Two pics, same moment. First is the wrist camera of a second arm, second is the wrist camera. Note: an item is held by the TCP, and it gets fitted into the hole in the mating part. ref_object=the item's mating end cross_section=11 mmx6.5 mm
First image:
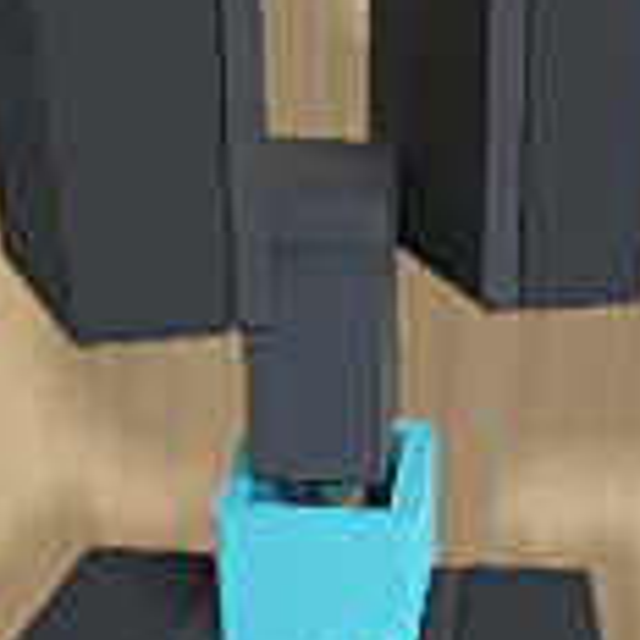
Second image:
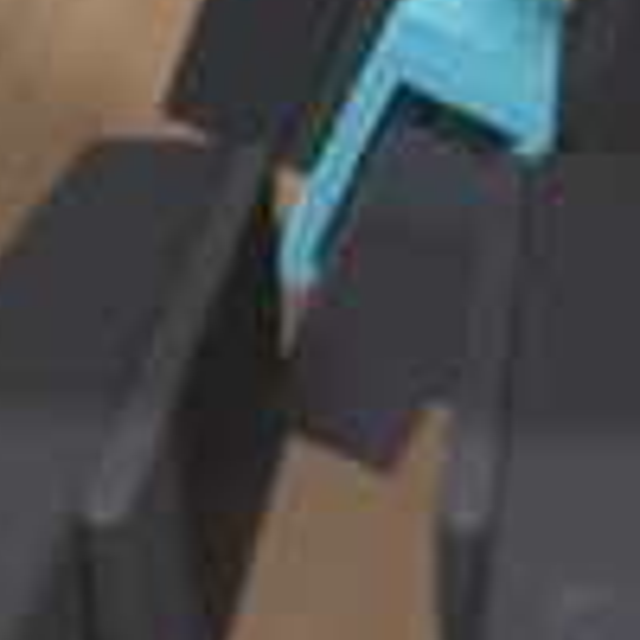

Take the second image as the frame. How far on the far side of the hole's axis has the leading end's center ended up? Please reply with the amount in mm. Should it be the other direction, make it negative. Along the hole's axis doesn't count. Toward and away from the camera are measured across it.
1.5
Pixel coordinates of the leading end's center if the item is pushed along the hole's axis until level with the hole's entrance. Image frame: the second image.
[406, 226]
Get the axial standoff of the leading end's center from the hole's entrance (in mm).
0.4 mm
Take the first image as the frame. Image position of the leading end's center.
[327, 446]
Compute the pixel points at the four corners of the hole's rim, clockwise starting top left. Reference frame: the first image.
[274, 423], [407, 430], [390, 511], [243, 504]
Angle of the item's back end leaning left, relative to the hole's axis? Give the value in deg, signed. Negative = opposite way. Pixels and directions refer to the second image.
0
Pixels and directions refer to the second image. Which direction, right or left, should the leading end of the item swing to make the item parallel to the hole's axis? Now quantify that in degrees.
0 deg
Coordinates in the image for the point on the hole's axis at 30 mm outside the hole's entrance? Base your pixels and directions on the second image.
[349, 474]
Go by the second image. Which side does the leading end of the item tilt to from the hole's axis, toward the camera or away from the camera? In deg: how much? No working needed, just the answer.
0 deg
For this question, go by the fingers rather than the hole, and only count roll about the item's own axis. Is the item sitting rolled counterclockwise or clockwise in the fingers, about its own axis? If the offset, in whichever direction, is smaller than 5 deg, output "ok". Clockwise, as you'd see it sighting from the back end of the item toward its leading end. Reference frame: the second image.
Clockwise
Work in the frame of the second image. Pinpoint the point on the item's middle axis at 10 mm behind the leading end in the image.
[387, 308]
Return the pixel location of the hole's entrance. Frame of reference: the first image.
[329, 465]
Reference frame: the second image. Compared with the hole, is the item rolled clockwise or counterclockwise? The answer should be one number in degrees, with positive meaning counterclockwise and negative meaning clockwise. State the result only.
0
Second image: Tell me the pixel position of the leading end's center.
[406, 229]
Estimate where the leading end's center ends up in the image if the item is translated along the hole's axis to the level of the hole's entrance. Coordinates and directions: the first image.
[327, 454]
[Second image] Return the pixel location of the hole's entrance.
[413, 200]
